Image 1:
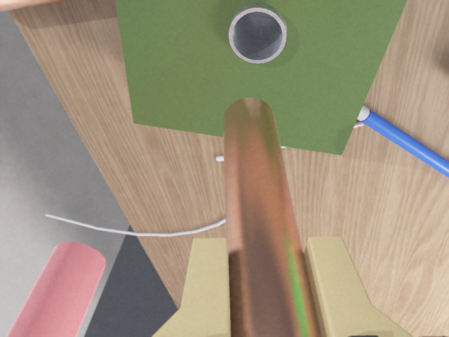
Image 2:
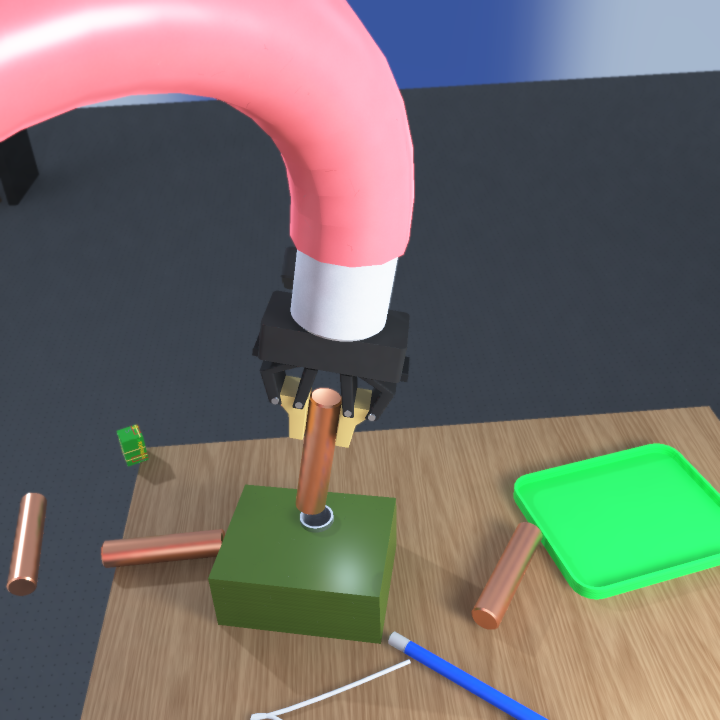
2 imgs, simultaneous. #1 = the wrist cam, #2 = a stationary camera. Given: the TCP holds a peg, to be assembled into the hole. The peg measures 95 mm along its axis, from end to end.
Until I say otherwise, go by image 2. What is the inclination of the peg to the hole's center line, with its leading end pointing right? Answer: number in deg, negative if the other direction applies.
-10
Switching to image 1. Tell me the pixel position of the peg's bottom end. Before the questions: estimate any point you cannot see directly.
(248, 118)
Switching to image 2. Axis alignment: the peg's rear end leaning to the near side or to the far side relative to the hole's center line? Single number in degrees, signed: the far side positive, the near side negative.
1
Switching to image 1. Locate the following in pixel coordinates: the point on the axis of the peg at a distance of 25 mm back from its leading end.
(253, 158)
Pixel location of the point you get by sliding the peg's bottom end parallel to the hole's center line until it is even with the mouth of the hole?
(255, 77)
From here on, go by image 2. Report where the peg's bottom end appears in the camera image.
(310, 505)
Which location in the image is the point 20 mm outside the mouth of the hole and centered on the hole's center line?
(314, 496)
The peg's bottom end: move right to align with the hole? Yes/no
yes
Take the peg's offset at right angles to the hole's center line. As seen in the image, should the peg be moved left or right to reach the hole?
Right
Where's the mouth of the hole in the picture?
(316, 515)
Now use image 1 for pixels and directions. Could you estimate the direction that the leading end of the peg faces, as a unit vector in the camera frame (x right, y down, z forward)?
[-0.02, -0.68, 0.73]
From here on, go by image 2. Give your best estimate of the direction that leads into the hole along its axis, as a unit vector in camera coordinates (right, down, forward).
[0.04, 0.82, 0.57]
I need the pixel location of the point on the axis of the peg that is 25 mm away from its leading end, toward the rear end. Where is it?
(314, 478)
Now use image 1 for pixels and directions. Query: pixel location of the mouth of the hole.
(257, 37)
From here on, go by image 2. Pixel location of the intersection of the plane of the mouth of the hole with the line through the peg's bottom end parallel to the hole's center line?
(313, 536)
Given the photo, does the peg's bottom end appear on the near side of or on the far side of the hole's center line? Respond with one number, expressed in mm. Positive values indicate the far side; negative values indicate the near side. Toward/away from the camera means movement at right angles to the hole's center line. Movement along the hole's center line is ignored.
-20
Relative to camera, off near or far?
Near
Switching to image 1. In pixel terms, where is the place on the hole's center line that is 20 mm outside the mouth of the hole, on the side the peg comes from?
(252, 60)
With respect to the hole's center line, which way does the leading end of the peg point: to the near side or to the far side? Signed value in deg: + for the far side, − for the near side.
4
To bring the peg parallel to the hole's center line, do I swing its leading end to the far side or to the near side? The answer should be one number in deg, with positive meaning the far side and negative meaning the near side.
-4
